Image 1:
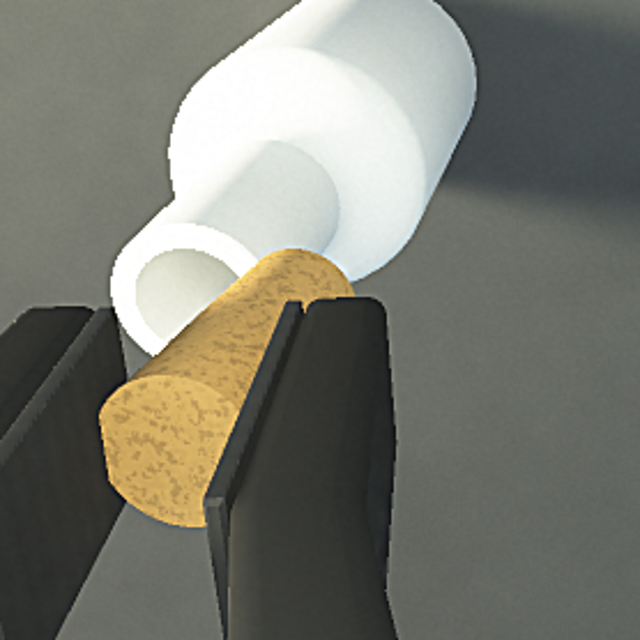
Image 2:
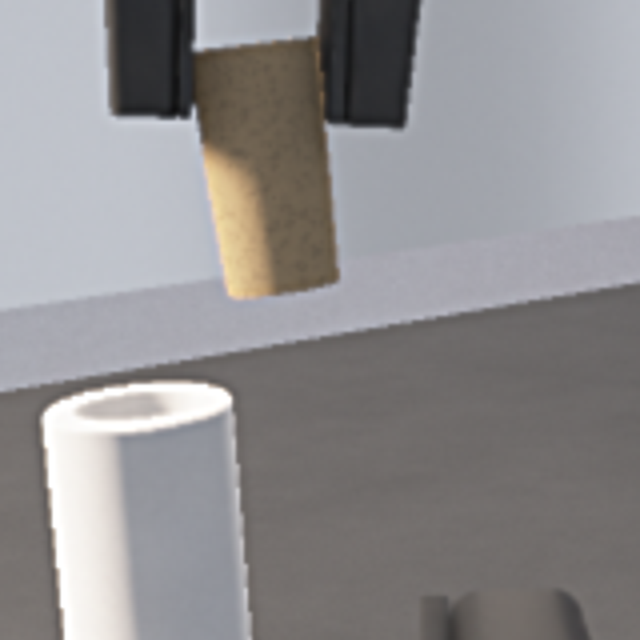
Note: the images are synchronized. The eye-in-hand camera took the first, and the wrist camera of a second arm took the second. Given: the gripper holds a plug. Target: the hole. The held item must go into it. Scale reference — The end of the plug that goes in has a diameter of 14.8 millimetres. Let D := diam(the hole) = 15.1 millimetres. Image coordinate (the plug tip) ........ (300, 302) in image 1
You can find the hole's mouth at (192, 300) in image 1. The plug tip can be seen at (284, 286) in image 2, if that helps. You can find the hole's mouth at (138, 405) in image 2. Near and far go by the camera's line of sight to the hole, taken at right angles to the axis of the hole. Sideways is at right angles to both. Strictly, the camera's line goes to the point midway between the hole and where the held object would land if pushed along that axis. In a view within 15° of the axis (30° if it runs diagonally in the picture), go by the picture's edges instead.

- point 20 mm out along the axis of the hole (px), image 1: (118, 390)
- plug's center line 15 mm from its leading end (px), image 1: (245, 369)
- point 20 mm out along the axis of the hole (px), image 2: (123, 235)
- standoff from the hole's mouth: 11.3 mm
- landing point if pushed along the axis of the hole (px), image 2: (291, 377)
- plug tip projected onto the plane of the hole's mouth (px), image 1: (328, 257)
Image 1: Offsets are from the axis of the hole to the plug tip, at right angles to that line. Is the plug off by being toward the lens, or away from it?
Toward the lens, 16.5 mm.
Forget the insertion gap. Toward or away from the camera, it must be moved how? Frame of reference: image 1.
Away from the camera
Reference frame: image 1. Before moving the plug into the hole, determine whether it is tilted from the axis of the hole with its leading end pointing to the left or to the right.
right
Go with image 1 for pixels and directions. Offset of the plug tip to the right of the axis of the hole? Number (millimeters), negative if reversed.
+10.6
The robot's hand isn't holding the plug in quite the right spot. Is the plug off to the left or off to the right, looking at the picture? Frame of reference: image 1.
It's off to the right.
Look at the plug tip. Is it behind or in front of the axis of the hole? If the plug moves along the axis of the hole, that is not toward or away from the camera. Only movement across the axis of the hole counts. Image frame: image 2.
behind
